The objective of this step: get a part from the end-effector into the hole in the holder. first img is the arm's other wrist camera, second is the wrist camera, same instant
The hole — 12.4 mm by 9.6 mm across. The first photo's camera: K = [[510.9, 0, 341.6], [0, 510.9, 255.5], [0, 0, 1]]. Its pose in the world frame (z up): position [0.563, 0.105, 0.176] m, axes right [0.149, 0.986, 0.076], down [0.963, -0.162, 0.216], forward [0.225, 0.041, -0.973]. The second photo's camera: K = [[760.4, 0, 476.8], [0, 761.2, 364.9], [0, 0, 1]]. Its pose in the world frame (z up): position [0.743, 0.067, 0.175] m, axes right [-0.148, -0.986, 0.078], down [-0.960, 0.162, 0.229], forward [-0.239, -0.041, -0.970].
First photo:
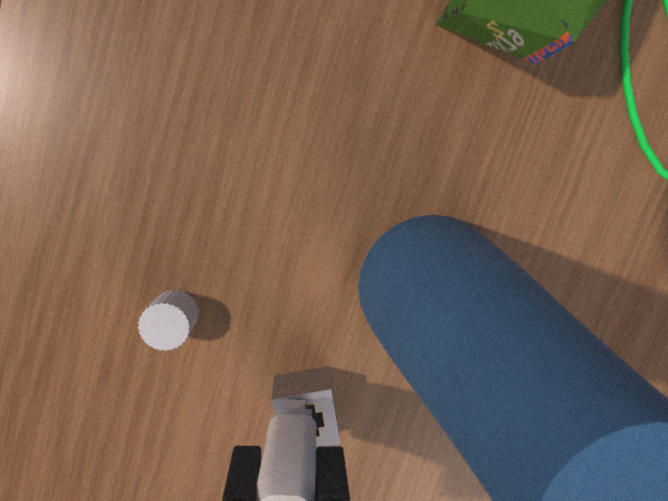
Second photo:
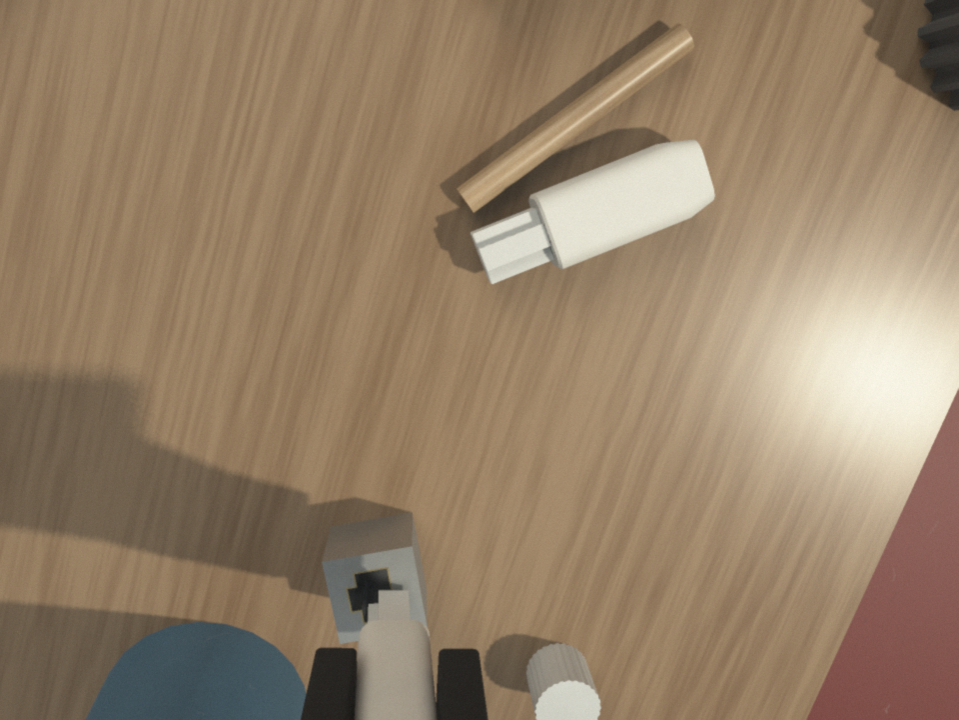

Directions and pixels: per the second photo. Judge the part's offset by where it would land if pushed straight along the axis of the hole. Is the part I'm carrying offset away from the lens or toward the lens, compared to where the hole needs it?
It's offset away from the lens.

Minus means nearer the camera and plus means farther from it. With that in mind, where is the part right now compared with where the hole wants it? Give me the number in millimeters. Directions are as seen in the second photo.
+3.2 mm

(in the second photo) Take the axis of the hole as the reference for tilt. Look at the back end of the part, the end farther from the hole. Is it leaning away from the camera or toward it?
Away

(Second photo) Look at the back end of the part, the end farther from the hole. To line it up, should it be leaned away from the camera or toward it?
Toward it

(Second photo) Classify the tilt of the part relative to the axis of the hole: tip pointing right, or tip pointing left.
left

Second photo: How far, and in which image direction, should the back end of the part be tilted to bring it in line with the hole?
2° to the left

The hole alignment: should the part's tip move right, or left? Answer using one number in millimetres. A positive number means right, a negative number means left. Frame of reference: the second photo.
-4.2

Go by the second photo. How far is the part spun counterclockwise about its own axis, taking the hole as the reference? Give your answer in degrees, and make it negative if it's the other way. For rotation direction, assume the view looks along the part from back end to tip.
-12

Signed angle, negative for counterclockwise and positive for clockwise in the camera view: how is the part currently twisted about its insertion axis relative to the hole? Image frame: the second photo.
12°
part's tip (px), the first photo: (294, 415)
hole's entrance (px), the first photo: (306, 422)
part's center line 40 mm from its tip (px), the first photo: (286, 490)
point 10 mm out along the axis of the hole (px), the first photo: (306, 438)
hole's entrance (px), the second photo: (375, 595)
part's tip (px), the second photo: (392, 612)
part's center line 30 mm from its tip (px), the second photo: (394, 704)
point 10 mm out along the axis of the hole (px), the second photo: (373, 620)
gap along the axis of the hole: 1.4 mm
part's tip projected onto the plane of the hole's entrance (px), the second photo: (392, 609)
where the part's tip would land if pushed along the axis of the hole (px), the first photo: (294, 413)

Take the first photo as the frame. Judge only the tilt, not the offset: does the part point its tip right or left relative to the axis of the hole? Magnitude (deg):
right, 2°

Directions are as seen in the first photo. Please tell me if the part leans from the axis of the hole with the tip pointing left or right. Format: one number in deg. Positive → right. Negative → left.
2
